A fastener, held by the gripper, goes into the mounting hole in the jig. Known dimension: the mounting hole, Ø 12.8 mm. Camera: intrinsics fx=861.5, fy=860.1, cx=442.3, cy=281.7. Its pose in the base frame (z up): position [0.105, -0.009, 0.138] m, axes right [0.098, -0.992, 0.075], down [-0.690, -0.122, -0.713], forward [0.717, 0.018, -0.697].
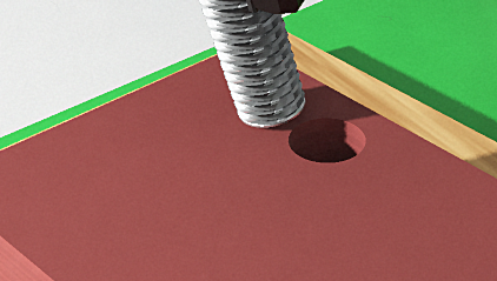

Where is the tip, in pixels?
(272,108)

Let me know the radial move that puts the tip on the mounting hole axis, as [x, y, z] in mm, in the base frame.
[-5.6, -10.5, 0.0]

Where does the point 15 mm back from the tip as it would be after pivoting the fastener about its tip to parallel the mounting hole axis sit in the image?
(266,27)

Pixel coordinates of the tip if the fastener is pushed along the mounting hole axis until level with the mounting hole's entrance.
(273,114)

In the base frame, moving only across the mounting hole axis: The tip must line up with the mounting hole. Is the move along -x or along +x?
-x

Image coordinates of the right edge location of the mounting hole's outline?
(365,139)

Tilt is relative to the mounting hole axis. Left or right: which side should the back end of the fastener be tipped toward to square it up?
Right

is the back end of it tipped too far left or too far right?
left

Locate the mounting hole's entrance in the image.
(327,139)

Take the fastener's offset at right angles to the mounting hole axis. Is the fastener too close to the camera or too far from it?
Too far

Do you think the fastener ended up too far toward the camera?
No

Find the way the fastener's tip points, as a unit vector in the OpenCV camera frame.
[0.11, 0.67, 0.73]

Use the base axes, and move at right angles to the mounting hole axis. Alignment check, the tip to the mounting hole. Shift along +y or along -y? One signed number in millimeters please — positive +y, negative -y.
-10.5

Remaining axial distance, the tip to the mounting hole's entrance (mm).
1.2 mm
